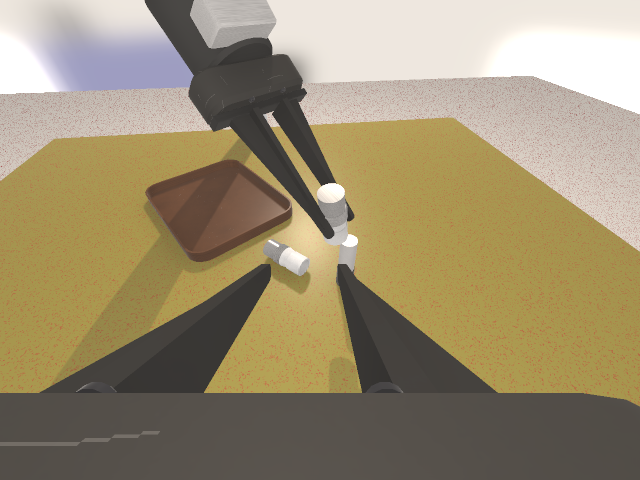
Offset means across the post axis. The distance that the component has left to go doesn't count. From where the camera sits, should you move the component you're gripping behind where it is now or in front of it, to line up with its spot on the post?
Behind
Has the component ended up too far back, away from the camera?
No
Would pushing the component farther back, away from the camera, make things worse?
No
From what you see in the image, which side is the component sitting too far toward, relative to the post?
The left
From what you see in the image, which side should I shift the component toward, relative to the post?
The right
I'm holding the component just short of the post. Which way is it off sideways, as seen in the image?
Left.
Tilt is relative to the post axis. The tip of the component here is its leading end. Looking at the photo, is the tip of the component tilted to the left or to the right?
To the right.
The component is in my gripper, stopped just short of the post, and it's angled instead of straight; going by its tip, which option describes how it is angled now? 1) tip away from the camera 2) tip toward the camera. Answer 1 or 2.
1
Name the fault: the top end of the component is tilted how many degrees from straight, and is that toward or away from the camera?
10 degrees toward the camera
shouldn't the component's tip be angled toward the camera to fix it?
yes
